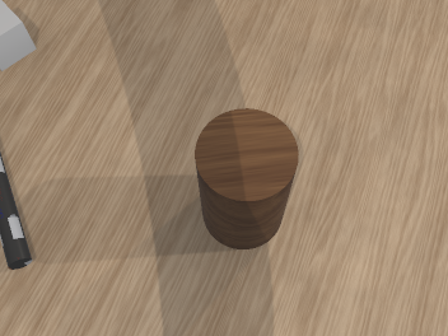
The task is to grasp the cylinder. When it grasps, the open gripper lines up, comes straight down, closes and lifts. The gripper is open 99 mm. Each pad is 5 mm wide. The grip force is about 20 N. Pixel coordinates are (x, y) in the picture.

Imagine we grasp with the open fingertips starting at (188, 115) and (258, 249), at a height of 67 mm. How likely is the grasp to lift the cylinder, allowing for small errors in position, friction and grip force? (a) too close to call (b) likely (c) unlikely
a
